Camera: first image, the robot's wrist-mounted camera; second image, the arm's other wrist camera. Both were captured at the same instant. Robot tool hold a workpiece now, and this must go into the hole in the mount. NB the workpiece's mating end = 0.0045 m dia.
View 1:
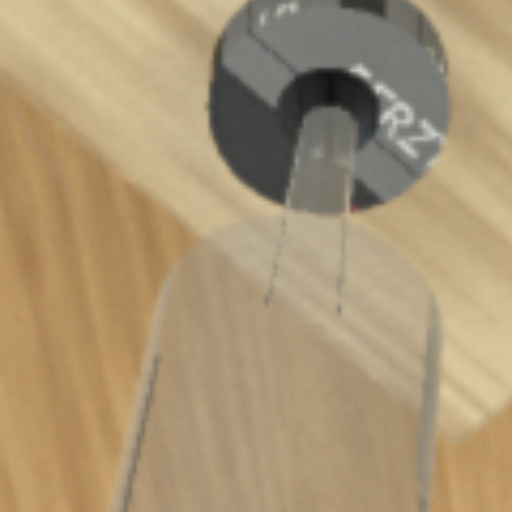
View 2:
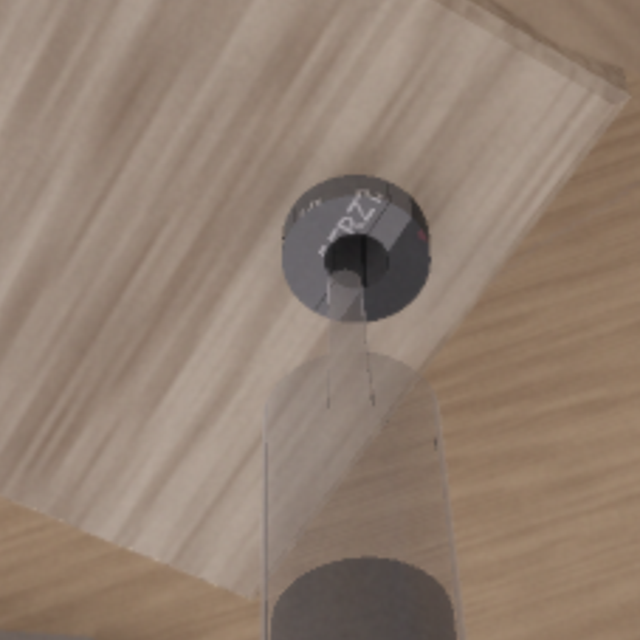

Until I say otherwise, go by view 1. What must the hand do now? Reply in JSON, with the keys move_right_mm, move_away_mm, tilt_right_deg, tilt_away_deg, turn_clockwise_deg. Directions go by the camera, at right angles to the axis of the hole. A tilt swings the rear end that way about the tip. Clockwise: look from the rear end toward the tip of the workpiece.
{"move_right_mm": -0.1, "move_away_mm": 1.3, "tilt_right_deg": 4, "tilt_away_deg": -1, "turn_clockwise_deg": 0}
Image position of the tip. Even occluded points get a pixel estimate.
(329, 129)
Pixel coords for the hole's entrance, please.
(328, 113)
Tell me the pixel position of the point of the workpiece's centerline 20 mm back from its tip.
(303, 303)
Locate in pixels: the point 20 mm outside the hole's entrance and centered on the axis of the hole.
(324, 278)
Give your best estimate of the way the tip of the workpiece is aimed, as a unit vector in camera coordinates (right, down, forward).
[0.08, -0.55, 0.83]
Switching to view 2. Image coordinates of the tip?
(344, 283)
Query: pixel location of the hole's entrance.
(356, 261)
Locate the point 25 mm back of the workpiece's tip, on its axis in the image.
(352, 433)
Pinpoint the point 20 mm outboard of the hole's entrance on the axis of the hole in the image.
(357, 364)
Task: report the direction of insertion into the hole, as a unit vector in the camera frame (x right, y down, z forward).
[-0.07, -0.57, 0.82]
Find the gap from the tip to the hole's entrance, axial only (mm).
4.3
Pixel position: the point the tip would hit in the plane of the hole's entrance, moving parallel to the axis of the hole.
(344, 262)
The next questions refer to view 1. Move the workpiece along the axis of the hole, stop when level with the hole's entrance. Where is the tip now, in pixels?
(330, 96)
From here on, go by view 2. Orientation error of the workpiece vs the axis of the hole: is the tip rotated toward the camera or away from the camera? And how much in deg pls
4 deg toward
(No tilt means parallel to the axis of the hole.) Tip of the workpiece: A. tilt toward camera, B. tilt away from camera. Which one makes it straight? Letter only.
B
